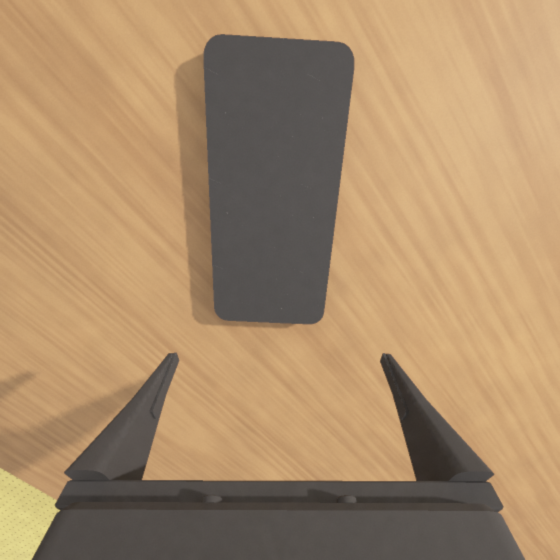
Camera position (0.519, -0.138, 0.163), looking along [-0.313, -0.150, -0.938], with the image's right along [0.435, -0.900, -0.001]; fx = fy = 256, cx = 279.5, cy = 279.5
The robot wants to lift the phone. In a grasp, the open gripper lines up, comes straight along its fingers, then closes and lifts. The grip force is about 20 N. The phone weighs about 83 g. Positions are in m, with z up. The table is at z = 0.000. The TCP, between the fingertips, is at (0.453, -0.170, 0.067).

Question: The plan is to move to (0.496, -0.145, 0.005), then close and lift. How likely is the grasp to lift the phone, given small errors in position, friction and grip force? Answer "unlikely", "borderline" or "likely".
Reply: likely
